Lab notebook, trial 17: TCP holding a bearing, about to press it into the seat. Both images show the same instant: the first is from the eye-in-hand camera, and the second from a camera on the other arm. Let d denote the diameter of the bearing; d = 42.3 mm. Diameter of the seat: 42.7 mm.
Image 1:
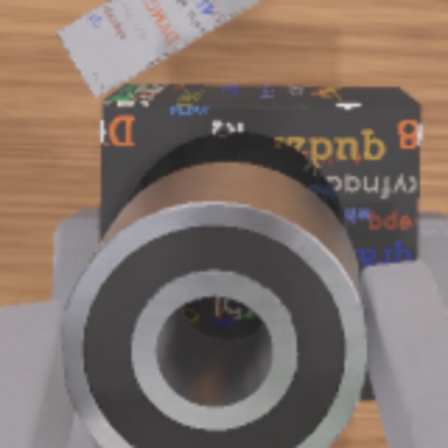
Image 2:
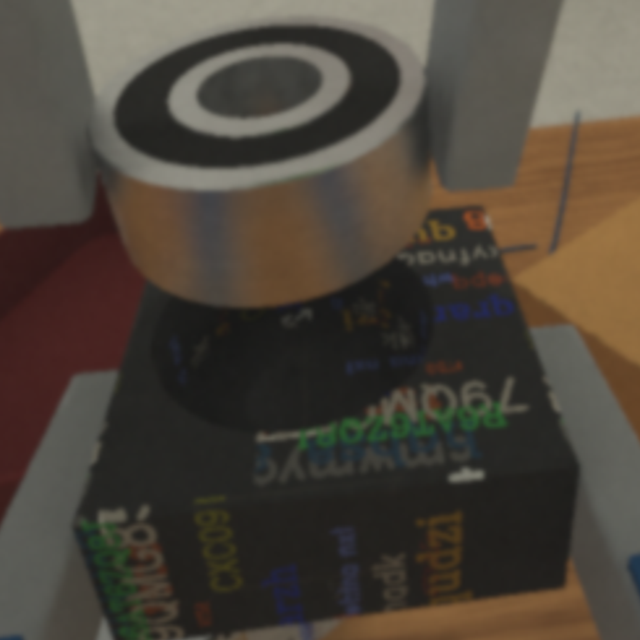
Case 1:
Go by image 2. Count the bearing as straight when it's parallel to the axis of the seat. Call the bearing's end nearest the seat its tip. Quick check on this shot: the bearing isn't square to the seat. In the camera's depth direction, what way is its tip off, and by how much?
Away from the camera, 5°

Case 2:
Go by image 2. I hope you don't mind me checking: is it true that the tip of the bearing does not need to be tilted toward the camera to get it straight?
No

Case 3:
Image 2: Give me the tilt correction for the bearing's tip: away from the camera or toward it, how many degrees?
Toward the camera, 5°

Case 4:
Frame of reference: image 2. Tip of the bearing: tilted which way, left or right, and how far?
3° to the right

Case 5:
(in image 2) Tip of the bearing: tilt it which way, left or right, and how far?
3° to the left
